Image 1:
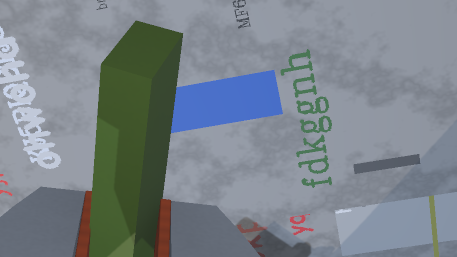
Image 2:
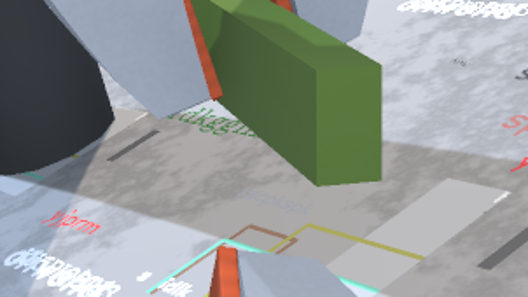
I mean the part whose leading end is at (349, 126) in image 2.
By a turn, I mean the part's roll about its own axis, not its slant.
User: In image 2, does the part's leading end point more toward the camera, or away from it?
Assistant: toward
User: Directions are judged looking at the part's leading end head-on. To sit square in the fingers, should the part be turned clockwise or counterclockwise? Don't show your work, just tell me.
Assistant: counterclockwise
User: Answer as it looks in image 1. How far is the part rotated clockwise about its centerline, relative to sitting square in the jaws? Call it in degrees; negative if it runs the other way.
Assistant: 18
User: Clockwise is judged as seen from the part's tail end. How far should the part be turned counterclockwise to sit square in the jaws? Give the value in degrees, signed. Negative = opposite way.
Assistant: -18
